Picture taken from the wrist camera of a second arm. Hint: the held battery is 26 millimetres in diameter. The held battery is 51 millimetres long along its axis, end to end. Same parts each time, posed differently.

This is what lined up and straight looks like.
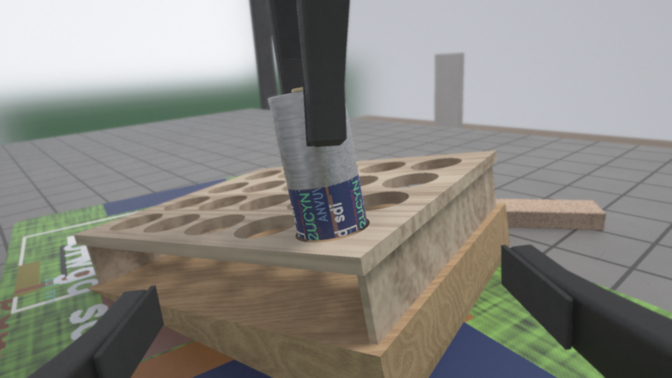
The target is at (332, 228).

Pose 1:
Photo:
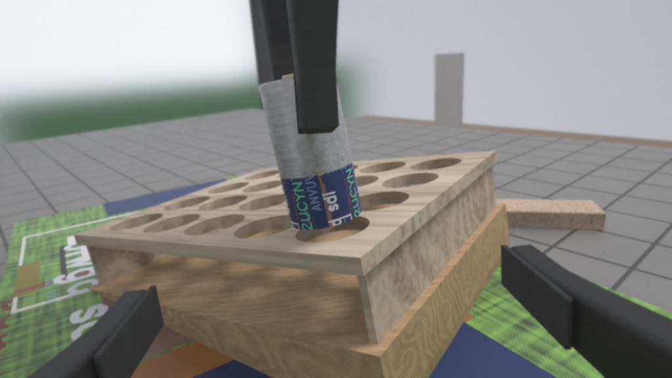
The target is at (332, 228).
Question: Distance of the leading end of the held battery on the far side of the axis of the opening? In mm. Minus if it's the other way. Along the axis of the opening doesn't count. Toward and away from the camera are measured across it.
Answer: -1.6
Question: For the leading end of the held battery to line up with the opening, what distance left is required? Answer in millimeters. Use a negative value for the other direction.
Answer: -1.3
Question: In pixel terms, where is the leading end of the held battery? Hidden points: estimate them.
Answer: (326, 217)
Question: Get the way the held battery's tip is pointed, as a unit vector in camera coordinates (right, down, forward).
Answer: [0.20, 0.95, 0.23]

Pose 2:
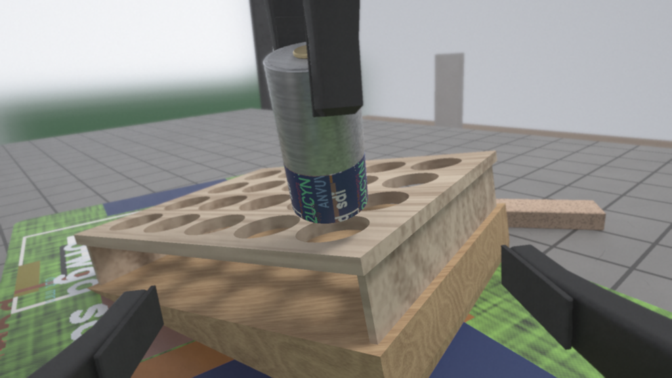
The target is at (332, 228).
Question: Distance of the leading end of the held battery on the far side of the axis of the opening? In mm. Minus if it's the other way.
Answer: -9.5
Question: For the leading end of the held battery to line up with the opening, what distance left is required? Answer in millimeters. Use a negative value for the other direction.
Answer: 1.1
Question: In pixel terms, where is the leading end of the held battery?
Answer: (329, 200)
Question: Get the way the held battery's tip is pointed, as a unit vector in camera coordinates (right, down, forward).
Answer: [0.10, 0.82, 0.57]

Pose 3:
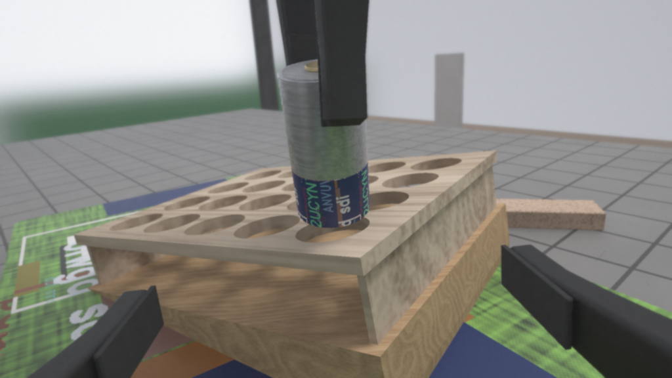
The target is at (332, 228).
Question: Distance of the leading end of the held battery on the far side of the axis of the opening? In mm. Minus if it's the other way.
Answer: -2.0
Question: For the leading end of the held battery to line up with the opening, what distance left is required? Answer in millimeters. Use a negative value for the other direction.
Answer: 1.9
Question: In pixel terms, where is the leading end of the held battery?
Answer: (333, 207)
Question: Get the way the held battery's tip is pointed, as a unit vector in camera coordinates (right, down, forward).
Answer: [0.08, 0.86, 0.50]

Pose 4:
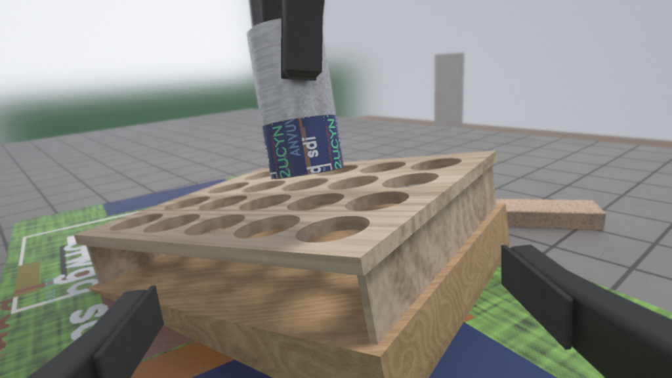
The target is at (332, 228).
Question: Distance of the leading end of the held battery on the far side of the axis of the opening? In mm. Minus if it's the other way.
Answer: -2.1
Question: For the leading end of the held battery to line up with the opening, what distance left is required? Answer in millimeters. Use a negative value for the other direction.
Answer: -4.8
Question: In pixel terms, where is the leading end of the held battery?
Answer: (307, 173)
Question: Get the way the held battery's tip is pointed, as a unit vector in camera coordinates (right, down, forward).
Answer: [0.16, 0.98, 0.08]

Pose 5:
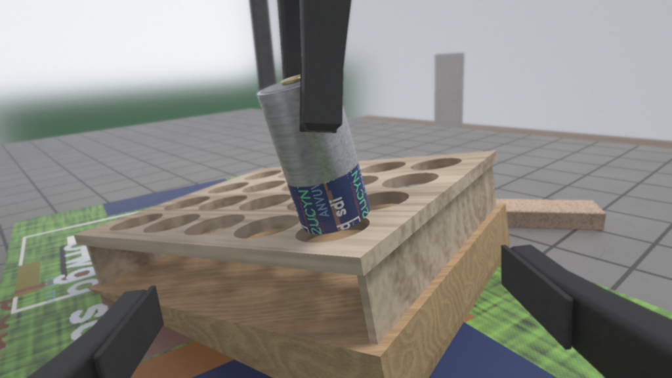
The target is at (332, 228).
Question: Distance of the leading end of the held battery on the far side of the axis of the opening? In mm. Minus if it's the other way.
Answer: -0.5
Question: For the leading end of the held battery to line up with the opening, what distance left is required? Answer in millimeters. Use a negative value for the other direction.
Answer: 2.1
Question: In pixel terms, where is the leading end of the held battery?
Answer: (335, 216)
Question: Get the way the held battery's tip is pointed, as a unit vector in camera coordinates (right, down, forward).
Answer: [0.26, 0.90, 0.36]

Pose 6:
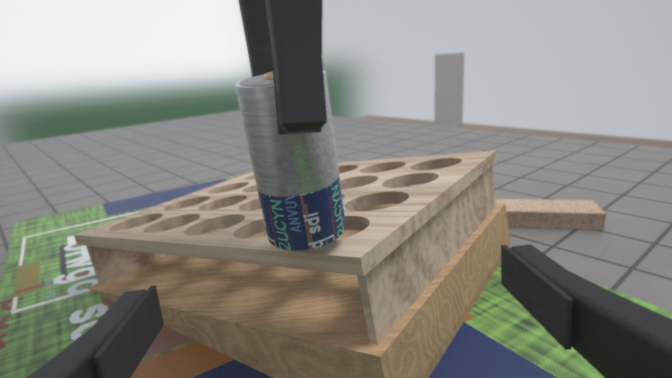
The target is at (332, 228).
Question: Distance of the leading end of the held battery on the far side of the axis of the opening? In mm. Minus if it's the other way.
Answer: -15.2
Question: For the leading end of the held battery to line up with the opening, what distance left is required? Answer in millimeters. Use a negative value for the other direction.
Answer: -8.9
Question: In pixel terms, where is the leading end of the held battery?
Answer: (306, 230)
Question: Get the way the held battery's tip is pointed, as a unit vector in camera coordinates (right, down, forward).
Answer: [0.12, 0.91, 0.39]

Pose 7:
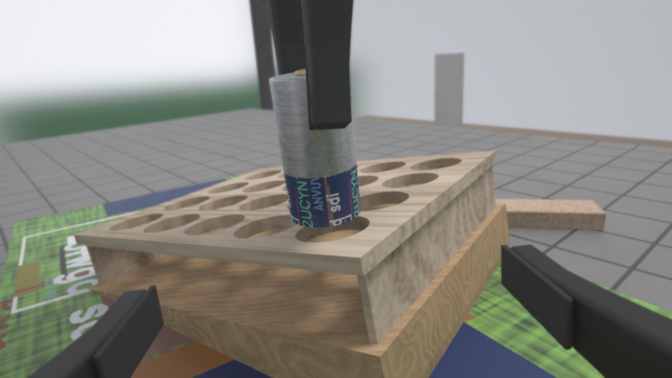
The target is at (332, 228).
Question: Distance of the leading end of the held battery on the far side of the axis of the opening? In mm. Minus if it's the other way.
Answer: 1.6
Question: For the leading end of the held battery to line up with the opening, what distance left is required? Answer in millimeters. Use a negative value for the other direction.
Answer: -1.3
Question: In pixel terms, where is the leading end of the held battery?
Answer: (325, 212)
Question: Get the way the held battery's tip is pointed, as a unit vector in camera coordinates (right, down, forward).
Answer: [0.10, 0.93, 0.35]
